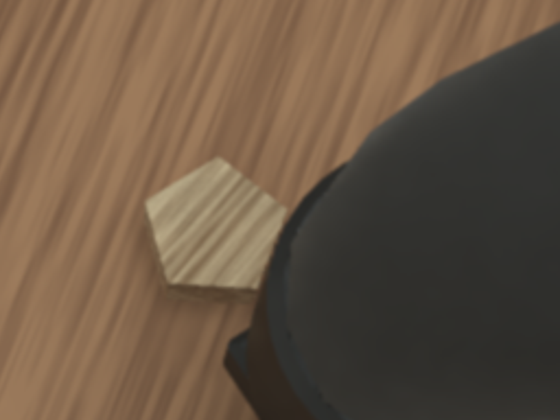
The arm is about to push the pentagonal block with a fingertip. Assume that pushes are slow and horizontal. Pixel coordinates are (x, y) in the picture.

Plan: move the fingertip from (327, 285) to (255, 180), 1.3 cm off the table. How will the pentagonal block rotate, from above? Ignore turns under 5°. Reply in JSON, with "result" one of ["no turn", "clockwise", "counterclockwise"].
{"result": "counterclockwise"}
